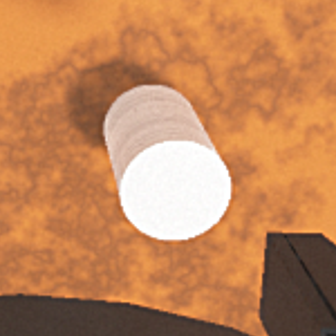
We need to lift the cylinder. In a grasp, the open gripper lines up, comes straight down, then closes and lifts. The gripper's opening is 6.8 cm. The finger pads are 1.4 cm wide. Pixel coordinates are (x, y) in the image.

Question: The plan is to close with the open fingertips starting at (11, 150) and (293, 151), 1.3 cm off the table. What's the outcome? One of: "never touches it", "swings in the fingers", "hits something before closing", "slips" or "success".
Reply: success
